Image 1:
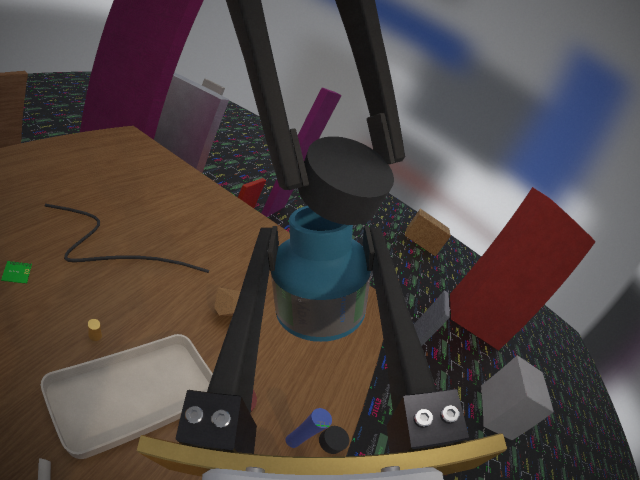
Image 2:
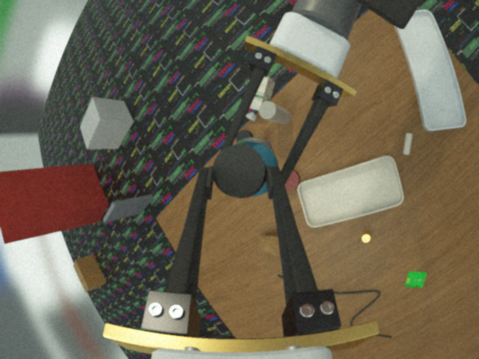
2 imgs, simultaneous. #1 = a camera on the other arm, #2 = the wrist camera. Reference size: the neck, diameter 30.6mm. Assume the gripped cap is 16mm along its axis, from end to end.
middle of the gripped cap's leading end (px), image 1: x=339, y=192
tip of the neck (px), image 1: x=321, y=217
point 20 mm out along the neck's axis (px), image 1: x=321, y=178
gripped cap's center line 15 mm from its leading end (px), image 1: x=350, y=166
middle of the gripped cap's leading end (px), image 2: x=242, y=173
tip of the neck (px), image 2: x=249, y=178
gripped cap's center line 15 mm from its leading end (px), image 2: x=238, y=170
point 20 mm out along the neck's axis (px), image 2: x=247, y=187
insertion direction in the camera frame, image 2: [0.10, -0.29, 0.95]
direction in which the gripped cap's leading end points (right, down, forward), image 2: [0.20, 0.13, 0.97]
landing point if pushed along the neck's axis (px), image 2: x=244, y=167
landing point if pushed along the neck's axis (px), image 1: x=337, y=224

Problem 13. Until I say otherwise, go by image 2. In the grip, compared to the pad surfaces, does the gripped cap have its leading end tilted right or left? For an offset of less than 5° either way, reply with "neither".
right

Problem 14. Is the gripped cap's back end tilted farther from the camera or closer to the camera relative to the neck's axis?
closer

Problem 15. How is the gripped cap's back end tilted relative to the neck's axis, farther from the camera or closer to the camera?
closer

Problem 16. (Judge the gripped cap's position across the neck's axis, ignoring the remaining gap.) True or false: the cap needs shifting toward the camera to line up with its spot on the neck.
False

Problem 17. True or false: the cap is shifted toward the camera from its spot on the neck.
True

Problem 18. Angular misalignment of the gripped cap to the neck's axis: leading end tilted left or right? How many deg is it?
right, 11°

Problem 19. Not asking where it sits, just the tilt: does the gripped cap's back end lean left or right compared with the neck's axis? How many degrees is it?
left, 11°
